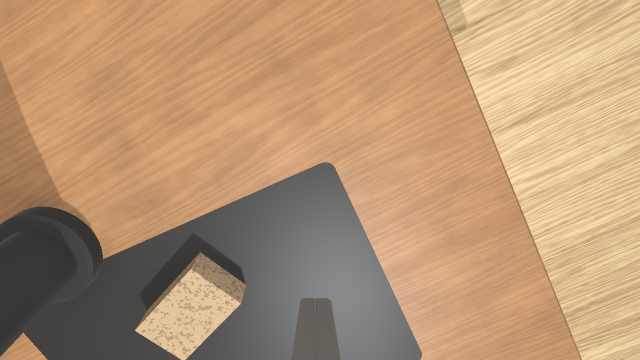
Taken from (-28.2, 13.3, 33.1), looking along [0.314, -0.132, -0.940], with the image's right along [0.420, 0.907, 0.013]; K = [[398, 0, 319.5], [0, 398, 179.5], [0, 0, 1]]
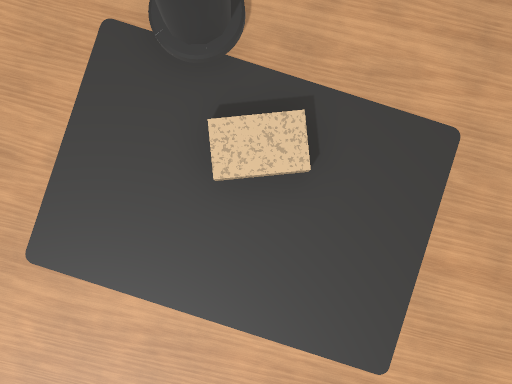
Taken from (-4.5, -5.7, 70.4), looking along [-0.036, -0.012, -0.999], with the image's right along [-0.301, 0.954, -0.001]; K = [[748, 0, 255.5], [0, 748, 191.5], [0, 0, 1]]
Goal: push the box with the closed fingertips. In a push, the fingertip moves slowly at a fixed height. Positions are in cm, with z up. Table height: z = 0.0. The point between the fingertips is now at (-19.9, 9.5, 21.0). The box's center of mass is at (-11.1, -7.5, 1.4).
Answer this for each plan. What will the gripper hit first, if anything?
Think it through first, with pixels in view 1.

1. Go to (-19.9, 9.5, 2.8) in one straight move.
Path of the gripper's tip: (315, 301) to (315, 157)
Height above the table: 21.0 cm to 2.8 cm
Nothing is in the way.
Answer: Nothing
